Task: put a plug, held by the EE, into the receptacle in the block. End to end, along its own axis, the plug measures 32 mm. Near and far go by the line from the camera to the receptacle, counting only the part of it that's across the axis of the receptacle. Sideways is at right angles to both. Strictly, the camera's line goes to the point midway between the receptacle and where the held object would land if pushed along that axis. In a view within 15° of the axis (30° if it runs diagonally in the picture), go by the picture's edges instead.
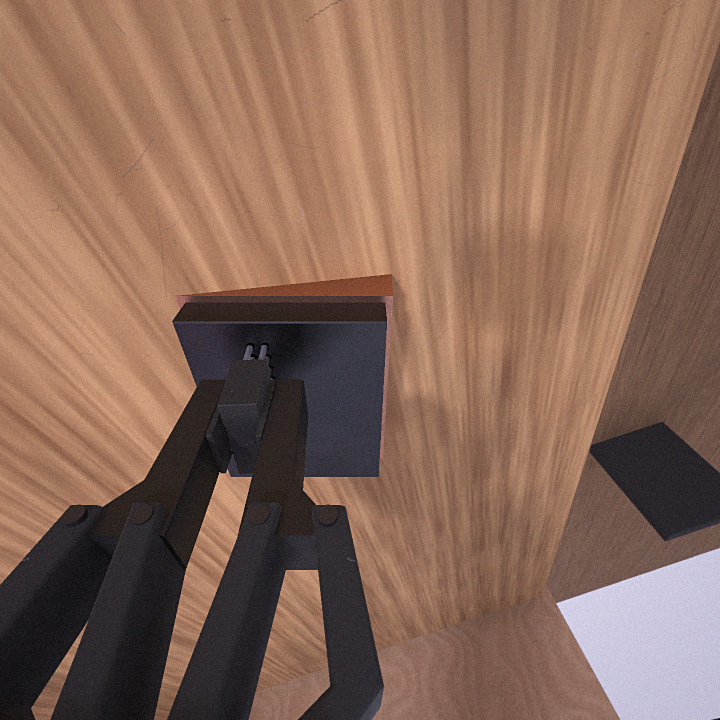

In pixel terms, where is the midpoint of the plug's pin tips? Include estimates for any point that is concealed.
(262, 375)
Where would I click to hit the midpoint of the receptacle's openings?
(264, 373)
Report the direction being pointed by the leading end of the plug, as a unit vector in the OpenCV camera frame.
[-0.06, -0.60, 0.79]
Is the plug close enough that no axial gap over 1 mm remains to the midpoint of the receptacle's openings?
yes
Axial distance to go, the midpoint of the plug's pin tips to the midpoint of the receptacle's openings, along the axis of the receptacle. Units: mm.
0.8 mm
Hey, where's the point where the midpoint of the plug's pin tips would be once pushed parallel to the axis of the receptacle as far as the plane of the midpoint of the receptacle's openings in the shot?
(263, 373)
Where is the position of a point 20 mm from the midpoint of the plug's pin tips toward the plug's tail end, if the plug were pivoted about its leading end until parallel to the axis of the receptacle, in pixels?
(250, 414)
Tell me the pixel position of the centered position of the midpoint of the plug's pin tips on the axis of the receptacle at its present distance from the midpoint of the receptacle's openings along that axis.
(263, 374)
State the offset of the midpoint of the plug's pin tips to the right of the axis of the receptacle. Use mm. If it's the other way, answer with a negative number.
-0.2
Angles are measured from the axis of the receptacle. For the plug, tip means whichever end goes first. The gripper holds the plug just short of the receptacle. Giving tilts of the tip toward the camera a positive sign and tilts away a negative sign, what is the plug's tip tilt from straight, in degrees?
-3°
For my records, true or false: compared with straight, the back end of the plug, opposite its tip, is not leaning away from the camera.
True
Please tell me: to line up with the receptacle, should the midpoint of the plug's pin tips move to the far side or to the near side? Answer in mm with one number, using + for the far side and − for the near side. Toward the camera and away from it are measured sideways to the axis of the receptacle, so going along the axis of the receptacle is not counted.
-0.2
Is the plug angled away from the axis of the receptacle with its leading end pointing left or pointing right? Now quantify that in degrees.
2 degrees left
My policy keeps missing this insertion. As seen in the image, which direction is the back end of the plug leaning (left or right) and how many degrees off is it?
Right, 2 degrees
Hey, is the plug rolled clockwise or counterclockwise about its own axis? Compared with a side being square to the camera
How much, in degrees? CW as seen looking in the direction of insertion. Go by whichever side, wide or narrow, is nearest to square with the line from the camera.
19 degrees counterclockwise
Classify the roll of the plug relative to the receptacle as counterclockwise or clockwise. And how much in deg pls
0 degrees
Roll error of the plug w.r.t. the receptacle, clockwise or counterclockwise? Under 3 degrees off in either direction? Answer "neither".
neither
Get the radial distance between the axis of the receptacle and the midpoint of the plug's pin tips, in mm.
0.3
